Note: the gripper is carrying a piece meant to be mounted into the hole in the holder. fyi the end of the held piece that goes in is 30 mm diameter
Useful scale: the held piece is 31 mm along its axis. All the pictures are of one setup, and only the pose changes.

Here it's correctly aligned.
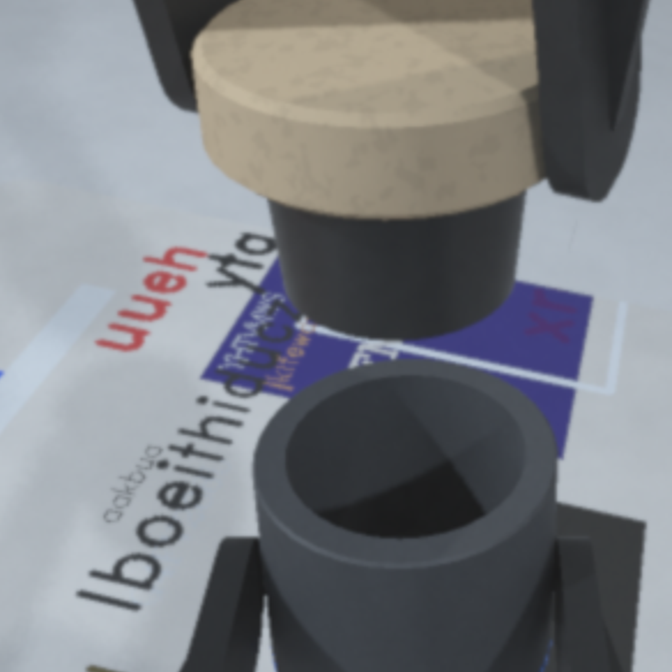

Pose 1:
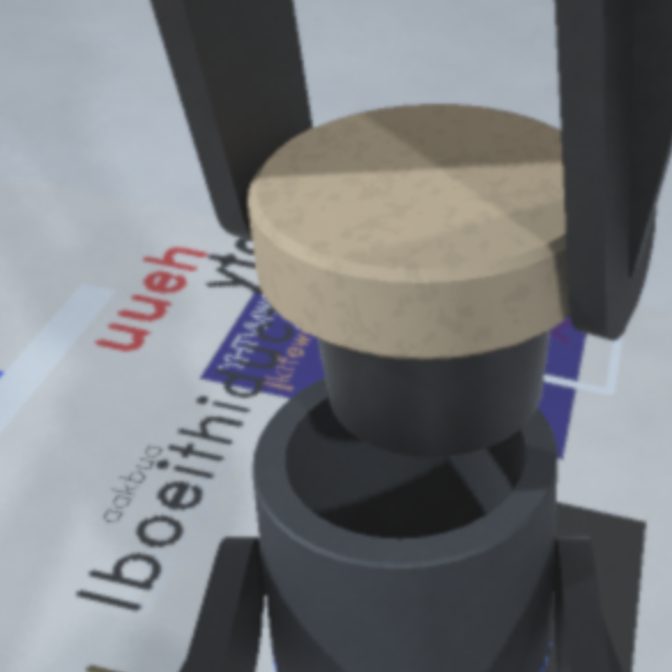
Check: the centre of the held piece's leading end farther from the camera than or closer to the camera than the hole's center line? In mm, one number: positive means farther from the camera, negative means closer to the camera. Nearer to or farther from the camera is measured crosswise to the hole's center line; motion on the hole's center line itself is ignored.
3.9
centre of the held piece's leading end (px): (435,385)
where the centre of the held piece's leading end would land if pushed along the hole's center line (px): (436,428)
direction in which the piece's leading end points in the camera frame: [0.01, 0.89, 0.46]

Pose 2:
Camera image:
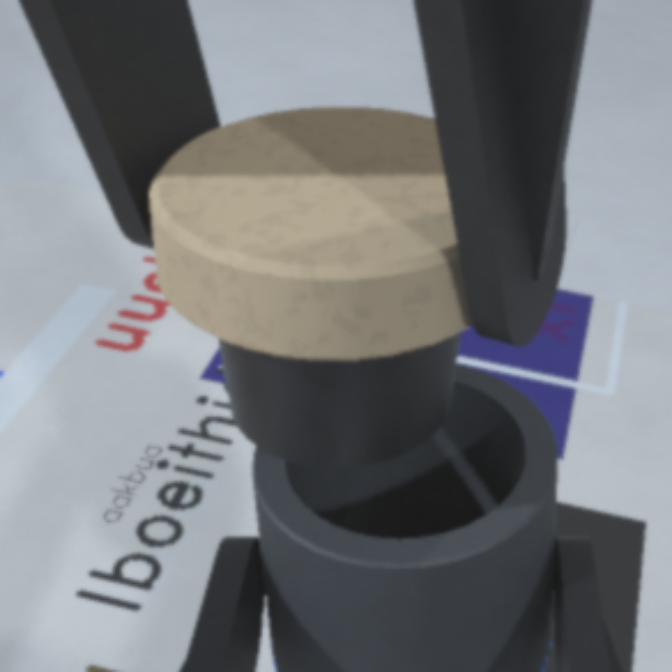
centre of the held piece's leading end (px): (341,395)
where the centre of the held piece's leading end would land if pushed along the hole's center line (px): (345,452)
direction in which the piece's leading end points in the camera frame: [-0.04, 0.90, 0.43]

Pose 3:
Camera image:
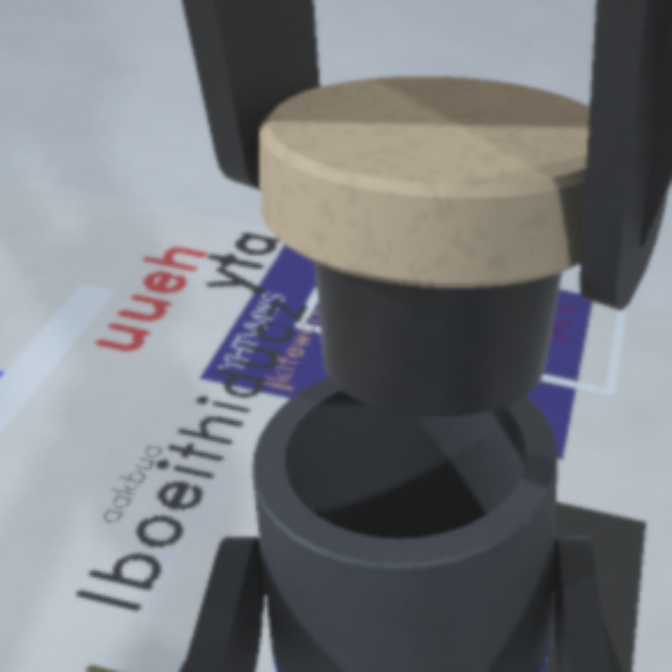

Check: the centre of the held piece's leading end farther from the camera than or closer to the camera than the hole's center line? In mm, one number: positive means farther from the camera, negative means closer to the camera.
0.7
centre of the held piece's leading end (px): (434,358)
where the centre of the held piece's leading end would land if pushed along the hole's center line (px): (436,445)
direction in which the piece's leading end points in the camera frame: [-0.05, 0.94, 0.33]

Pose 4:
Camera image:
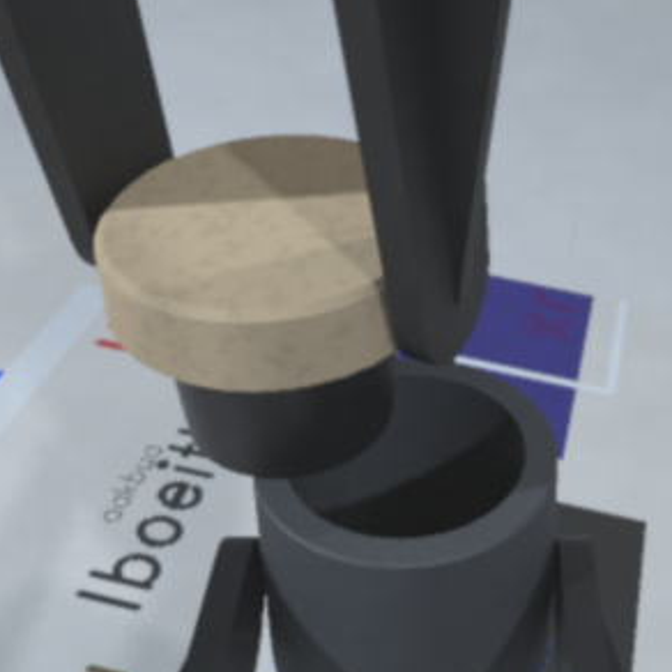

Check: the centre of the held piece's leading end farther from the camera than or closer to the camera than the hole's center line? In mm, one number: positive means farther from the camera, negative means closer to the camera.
10.0
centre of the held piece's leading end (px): (291,406)
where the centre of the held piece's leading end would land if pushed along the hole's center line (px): (291,409)
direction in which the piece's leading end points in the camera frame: [0.01, 0.87, 0.49]

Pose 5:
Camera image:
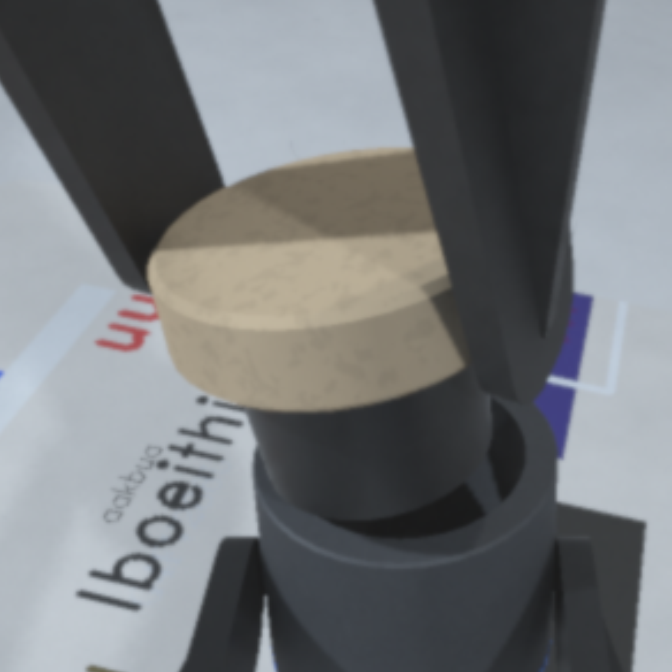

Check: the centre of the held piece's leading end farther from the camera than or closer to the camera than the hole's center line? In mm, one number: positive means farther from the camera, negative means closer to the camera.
-5.9
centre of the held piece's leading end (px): (380,444)
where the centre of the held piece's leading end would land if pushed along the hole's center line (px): (381,483)
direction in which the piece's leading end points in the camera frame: [0.14, 0.91, 0.40]

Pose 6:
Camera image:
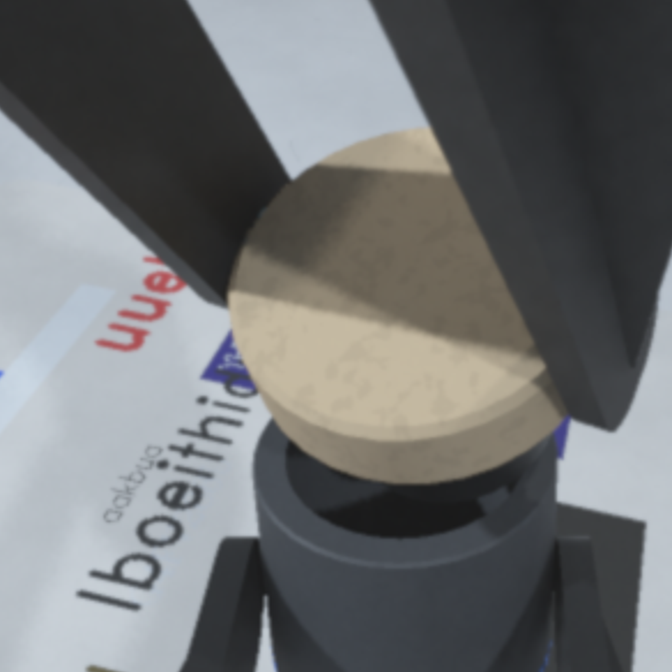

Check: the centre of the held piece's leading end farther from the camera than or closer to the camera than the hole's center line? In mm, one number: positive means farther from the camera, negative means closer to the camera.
2.6
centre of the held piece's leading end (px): (451,403)
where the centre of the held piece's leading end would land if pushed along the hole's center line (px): (452,435)
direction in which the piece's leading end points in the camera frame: [0.12, 0.65, 0.75]
